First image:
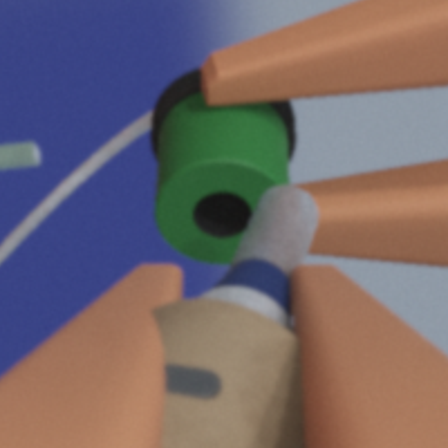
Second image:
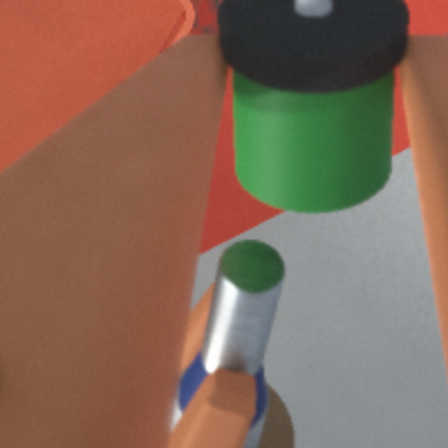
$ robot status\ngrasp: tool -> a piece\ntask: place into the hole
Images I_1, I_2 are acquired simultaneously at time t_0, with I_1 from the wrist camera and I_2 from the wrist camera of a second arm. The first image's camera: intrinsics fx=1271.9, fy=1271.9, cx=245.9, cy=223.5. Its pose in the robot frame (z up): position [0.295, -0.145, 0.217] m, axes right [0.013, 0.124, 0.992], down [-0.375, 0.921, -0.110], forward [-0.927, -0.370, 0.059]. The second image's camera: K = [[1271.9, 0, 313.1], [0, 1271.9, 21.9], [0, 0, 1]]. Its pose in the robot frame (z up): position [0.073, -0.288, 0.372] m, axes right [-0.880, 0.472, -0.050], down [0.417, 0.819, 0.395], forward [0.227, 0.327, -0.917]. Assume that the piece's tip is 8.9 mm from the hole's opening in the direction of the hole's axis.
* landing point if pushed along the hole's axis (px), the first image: [286, 173]
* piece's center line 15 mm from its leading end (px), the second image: [237, 331]
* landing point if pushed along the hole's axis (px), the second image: [250, 210]
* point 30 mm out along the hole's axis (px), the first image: [221, 359]
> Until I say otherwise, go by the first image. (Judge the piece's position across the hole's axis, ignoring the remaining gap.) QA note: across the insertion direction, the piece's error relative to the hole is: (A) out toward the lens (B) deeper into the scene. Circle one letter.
A
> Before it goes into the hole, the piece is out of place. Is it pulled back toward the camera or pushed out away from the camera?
Pulled back
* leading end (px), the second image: [252, 265]
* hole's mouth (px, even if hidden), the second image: [313, 166]
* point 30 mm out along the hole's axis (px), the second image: [313, 337]
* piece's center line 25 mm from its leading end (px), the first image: [250, 307]
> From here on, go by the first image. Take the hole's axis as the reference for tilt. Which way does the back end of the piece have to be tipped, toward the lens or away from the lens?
Away from the lens
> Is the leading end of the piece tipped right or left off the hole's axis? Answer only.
right
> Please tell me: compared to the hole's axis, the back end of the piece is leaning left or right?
left
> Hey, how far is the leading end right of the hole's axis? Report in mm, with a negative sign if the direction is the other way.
+10
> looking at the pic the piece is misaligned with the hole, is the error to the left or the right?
to the right
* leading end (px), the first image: [288, 211]
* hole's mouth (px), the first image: [222, 215]
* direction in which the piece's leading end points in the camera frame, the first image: [0.22, -0.48, 0.85]
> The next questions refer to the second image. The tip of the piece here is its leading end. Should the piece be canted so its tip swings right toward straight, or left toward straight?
Left
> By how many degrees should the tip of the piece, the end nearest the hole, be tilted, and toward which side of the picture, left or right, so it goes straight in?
9° to the left
